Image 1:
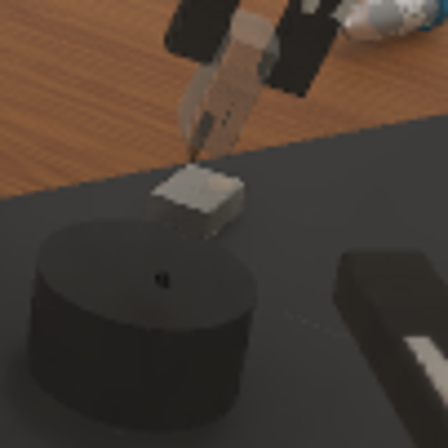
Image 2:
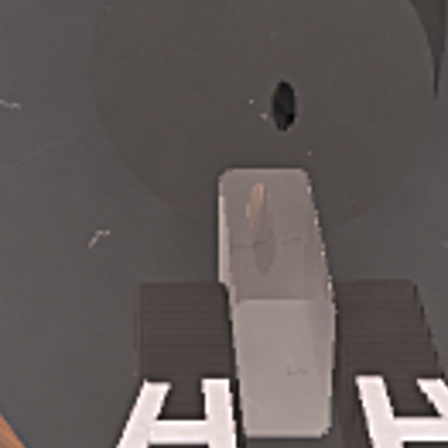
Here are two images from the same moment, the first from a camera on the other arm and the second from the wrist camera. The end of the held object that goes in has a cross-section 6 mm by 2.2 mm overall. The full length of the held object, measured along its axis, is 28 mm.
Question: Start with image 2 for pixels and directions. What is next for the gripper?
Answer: Tilt the held object's back end 15 degrees to the left, pivoting on its tip. Shift the held object 1.3 mm to the left and 1.0 mm further from the camera. Then slide it straight in.
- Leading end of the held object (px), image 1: [191, 154]
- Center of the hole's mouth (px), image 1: [163, 280]
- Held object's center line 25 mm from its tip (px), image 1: [245, 44]
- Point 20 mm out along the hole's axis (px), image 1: [177, 190]
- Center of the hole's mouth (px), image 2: [283, 106]
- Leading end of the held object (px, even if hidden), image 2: [258, 205]
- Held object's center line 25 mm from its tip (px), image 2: [279, 347]
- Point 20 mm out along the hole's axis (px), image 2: [256, 177]
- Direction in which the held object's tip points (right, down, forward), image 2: [0.00, -0.45, 0.89]
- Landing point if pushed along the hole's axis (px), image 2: [296, 103]
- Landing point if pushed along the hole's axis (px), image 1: [171, 279]
